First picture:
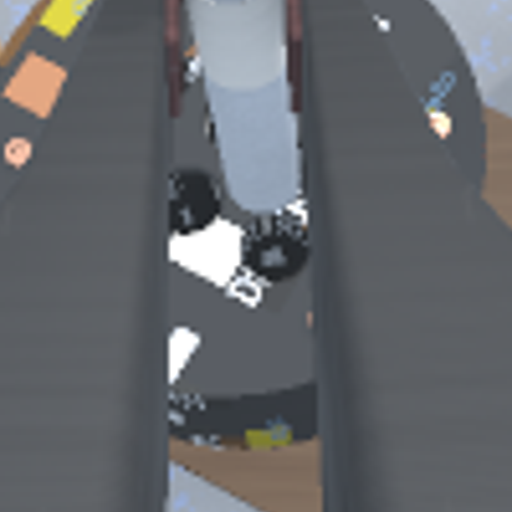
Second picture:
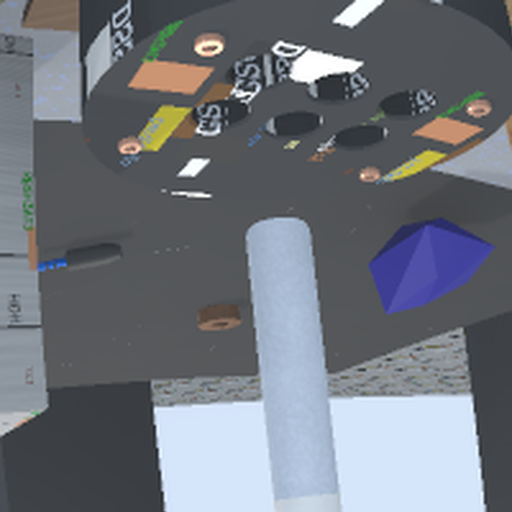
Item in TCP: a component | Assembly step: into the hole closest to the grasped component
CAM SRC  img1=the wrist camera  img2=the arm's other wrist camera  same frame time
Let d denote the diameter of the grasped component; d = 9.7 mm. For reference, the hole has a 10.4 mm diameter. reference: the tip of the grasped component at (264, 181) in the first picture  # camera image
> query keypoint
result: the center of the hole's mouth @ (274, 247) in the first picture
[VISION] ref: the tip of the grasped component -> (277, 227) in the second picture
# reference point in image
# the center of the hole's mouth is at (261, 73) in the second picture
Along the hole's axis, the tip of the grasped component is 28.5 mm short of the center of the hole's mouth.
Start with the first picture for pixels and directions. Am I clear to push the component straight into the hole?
Yes. It's lined up and straight, so guide it straight in.
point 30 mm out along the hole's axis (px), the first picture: (261, 178)
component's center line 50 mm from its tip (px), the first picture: (238, 15)
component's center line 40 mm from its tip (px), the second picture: (305, 485)
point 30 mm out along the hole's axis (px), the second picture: (280, 236)
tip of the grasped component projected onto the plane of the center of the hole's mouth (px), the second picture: (259, 74)
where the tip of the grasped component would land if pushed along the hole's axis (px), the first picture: (275, 245)
